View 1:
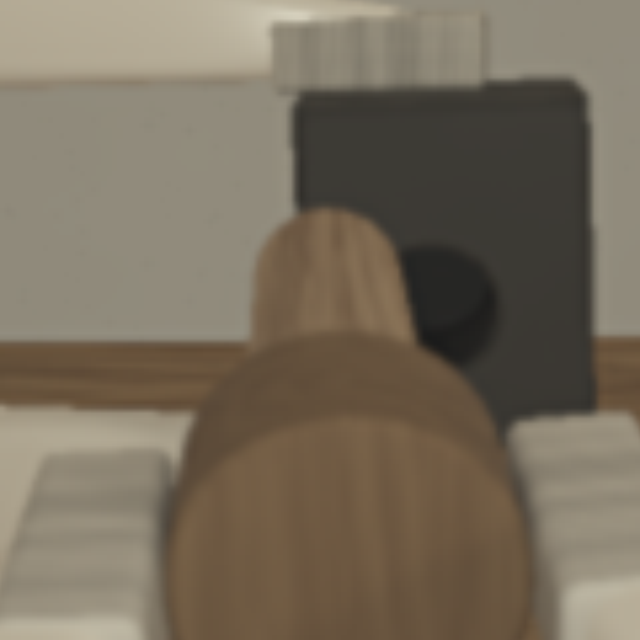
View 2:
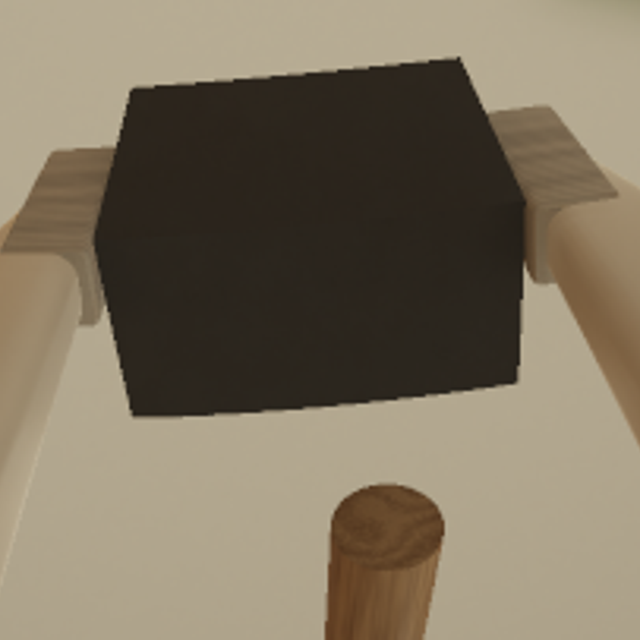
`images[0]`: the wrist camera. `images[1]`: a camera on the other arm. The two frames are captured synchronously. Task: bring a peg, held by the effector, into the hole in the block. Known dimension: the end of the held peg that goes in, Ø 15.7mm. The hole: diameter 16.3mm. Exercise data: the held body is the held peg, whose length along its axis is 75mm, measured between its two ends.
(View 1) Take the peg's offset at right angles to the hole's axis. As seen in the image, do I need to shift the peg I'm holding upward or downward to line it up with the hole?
downward

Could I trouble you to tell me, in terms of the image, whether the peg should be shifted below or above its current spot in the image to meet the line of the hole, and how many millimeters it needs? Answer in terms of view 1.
Below, 10 mm

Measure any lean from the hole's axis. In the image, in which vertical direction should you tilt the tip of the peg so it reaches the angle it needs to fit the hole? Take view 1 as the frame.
Down

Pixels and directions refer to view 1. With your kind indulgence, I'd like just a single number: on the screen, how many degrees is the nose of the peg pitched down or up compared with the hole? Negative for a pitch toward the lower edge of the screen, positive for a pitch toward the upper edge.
+4°

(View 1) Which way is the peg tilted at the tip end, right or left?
Left
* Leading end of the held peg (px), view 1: (326, 279)
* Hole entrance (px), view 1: (431, 313)
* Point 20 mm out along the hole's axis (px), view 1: (432, 352)
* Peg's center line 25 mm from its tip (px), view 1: (331, 354)
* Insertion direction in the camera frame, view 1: [0.06, -0.07, 1.00]
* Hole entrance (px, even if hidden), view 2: (288, 330)
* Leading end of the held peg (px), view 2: (387, 526)
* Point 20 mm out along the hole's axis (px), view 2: (300, 435)
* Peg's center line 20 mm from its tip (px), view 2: (379, 598)
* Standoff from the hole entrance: 29 mm
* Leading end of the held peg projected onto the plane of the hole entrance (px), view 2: (381, 377)
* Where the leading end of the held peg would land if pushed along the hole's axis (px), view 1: (340, 231)

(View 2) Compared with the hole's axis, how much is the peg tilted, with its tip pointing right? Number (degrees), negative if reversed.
+5

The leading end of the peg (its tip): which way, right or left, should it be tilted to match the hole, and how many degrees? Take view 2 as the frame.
Left, 5°
